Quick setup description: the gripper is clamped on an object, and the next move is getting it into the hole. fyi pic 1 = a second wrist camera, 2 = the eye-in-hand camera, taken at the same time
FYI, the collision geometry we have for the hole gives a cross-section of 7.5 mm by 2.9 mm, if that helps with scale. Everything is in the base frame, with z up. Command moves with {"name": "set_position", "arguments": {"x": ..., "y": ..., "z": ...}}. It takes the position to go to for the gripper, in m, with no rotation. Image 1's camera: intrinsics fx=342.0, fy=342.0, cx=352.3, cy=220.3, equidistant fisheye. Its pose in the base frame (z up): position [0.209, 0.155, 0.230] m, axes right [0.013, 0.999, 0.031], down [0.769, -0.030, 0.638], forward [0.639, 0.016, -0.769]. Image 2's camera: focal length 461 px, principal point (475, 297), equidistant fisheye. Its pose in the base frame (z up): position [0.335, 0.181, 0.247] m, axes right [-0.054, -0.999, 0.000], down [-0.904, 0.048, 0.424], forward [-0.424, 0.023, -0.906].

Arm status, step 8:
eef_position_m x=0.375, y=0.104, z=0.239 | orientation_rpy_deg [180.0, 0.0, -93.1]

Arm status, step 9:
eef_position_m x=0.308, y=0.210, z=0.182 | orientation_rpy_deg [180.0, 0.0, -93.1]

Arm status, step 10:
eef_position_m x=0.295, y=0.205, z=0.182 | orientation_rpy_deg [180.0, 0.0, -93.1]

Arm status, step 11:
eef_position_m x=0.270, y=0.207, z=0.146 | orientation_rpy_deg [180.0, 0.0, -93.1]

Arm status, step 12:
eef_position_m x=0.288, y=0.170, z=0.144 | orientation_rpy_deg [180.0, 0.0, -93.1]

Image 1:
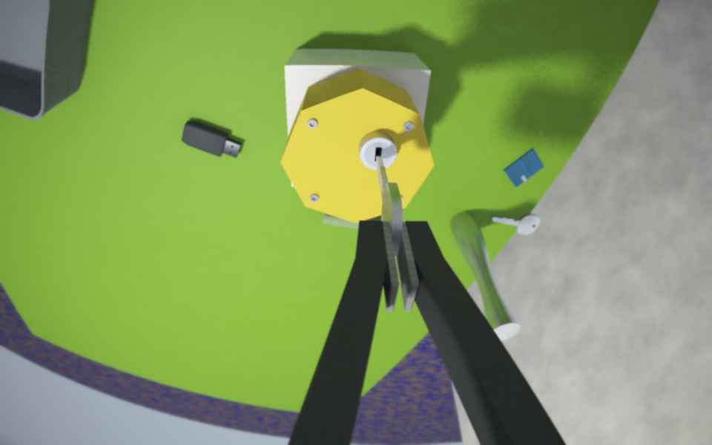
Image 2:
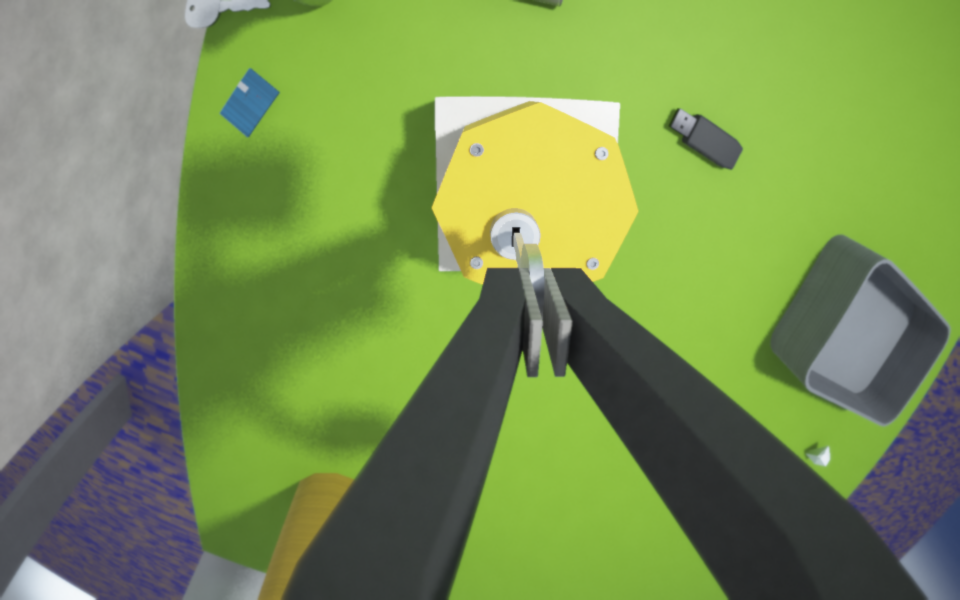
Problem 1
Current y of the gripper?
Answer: 0.170
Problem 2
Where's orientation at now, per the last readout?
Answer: [180.0, 0.0, -93.1]
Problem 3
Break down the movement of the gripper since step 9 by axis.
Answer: x=-0.020, y=-0.040, z=-0.038
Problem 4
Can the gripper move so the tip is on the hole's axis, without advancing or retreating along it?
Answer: {"name": "set_position", "arguments": {"x": 0.288, "y": 0.170, "z": 0.144}}
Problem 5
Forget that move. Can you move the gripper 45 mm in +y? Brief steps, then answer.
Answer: Now at x=0.288, y=0.170, z=0.144
Move by x=0.000, y=0.045, z=0.000
x: 0.288 + 0.000 = 0.288
y: 0.170 + 0.045 = 0.215
z: 0.144 + 0.000 = 0.144
So: {"name": "set_position", "arguments": {"x": 0.288, "y": 0.215, "z": 0.144}}
